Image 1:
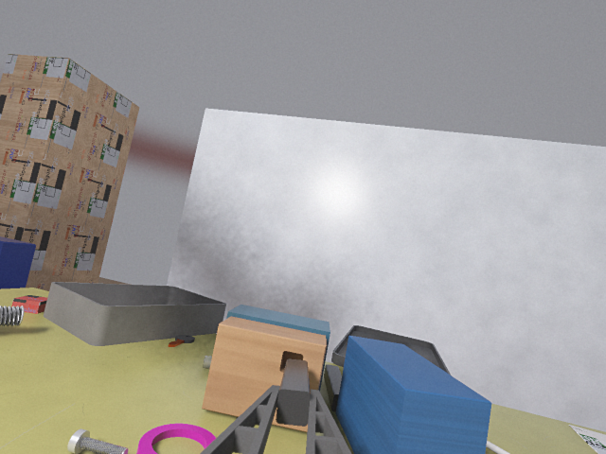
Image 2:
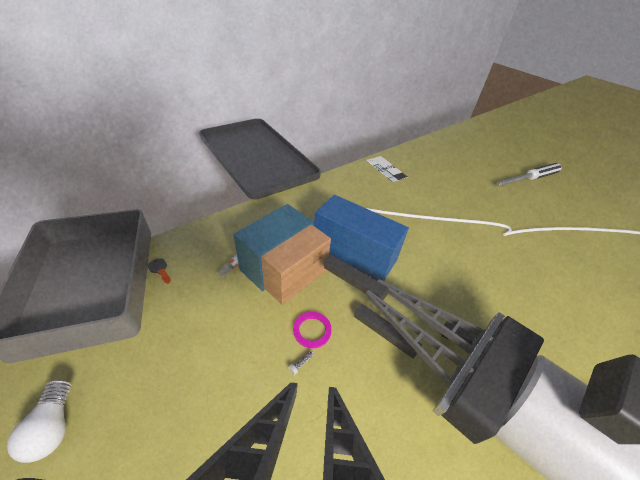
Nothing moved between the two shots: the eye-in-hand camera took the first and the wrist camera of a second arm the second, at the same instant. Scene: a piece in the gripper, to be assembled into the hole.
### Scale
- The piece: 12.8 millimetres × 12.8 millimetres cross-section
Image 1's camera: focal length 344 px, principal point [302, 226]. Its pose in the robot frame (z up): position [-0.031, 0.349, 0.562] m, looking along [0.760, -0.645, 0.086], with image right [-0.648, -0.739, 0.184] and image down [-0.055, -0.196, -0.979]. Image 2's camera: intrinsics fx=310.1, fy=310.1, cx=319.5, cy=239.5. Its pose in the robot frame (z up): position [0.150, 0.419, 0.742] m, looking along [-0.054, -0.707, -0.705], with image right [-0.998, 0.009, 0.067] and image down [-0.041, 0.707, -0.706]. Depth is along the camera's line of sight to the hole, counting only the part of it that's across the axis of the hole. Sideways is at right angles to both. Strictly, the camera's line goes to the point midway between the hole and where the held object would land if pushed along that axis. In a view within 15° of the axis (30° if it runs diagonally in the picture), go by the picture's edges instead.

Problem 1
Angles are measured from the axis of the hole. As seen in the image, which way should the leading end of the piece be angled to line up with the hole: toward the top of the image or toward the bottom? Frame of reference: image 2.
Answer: top
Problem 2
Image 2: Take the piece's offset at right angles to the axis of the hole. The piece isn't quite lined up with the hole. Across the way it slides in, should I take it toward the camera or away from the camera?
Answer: toward
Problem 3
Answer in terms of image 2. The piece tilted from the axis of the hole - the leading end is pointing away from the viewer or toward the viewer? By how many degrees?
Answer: 4 degrees away
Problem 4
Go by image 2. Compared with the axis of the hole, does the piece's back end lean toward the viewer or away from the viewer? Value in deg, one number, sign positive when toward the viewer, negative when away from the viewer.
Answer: 4
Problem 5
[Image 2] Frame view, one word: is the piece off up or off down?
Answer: up
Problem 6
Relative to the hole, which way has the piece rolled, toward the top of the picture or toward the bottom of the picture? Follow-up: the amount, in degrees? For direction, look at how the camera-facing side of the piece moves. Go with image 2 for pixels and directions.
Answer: 5 degrees down
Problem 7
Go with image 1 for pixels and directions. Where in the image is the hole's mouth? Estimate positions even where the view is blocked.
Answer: [291, 363]
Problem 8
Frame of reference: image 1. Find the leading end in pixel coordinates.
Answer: [296, 371]
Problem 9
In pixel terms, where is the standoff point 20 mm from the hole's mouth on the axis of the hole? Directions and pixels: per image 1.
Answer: [288, 373]
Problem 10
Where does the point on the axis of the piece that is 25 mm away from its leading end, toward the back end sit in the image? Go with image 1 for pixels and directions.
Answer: [295, 380]
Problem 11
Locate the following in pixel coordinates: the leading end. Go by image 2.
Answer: [327, 261]
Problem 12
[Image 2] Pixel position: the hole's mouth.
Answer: [317, 257]
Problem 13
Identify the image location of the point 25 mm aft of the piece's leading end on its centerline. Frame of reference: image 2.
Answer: [346, 272]
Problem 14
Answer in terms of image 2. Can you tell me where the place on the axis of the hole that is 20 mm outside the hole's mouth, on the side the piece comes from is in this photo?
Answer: [331, 267]
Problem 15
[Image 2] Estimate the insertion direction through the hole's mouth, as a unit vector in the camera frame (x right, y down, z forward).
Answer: [-0.72, -0.52, 0.45]
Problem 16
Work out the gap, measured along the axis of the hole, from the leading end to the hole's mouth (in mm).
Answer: 10.8
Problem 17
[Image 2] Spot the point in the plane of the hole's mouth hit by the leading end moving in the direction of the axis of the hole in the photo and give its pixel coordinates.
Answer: [320, 255]
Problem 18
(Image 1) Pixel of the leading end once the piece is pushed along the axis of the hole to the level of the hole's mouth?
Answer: [297, 365]
